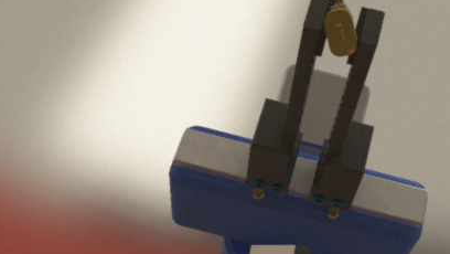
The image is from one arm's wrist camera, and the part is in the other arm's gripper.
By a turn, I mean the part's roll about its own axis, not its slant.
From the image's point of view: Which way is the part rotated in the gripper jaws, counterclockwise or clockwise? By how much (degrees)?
27° counterclockwise
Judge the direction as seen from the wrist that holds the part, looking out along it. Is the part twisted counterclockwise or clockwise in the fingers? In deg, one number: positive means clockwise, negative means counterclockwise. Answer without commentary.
27
